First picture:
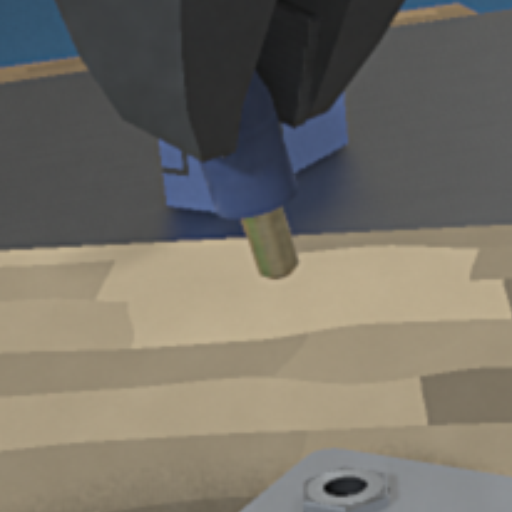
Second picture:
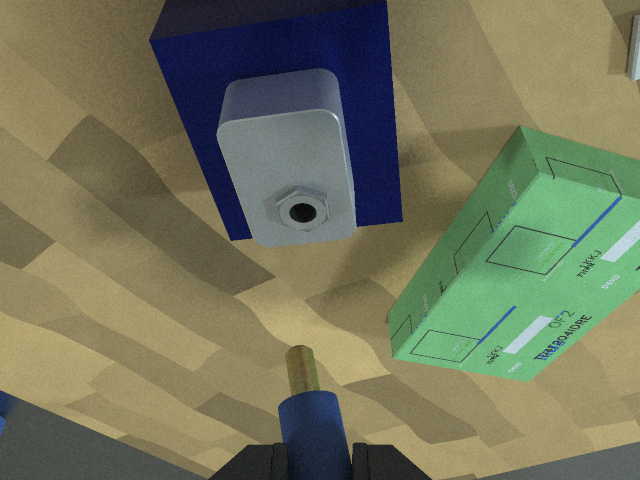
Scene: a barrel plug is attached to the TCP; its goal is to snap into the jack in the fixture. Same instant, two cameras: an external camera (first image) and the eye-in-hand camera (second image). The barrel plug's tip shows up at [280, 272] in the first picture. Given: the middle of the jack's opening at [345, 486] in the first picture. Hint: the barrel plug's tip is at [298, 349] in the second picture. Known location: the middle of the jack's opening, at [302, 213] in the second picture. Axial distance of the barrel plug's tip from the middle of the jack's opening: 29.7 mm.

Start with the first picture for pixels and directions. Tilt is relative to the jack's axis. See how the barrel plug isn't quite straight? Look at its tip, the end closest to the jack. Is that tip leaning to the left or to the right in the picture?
Right
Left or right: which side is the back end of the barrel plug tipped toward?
Left
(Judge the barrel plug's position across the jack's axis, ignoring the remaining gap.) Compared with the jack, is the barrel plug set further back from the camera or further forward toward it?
Further back
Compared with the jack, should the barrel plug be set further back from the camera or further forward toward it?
Further forward
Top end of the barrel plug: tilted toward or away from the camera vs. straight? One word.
toward
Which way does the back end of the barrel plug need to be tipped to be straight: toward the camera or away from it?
The back end needs to be tipped away from the camera.
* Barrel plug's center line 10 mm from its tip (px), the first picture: [259, 205]
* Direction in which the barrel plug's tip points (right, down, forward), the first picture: [0.19, 0.85, 0.49]
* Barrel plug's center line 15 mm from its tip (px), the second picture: [311, 425]
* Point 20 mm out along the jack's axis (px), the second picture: [300, 284]
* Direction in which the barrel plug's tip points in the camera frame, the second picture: [-0.18, -0.77, 0.61]
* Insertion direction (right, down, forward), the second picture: [0.00, -0.73, 0.68]
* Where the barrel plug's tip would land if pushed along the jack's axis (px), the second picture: [301, 238]
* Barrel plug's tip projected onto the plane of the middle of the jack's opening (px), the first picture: [301, 472]
